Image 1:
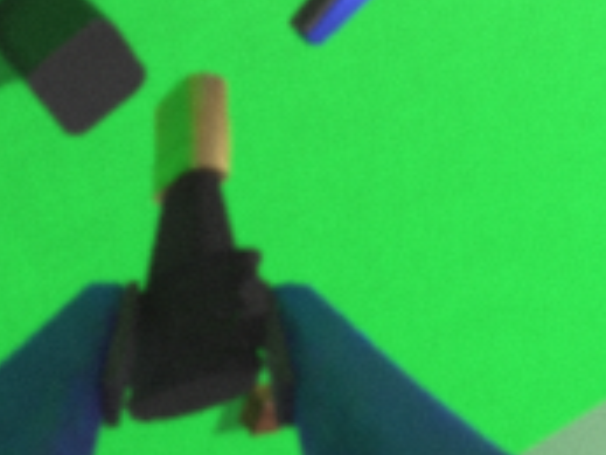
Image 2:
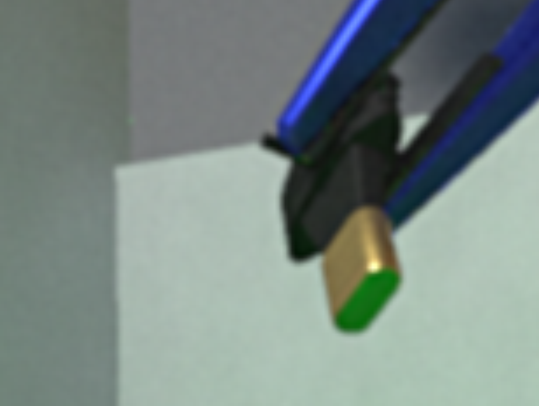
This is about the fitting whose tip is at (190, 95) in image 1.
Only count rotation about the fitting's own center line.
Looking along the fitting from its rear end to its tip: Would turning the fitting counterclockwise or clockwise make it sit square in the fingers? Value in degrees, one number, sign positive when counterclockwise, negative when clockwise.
25.7
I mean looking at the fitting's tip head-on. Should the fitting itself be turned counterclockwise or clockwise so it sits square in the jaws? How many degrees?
25.7 deg clockwise
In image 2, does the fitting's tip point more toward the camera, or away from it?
Toward
